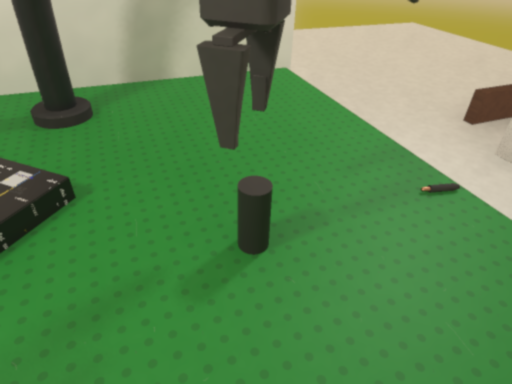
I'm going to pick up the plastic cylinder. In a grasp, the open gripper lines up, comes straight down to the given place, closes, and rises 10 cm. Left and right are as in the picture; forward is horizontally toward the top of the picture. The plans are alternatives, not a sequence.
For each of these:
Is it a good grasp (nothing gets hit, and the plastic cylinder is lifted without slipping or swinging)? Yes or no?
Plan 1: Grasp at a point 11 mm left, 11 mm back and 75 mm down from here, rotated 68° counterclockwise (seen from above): No
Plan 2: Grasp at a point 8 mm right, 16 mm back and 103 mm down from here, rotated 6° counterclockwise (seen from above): Yes
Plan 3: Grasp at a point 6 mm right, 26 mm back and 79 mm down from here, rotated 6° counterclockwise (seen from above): Yes
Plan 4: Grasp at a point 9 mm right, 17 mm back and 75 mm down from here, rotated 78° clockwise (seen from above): Yes
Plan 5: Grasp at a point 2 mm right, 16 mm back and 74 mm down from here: Yes
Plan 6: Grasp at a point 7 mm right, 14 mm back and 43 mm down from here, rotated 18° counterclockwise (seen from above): No
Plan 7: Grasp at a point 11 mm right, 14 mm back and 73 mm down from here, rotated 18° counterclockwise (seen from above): Yes
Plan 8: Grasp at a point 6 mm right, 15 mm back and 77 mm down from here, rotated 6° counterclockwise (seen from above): Yes
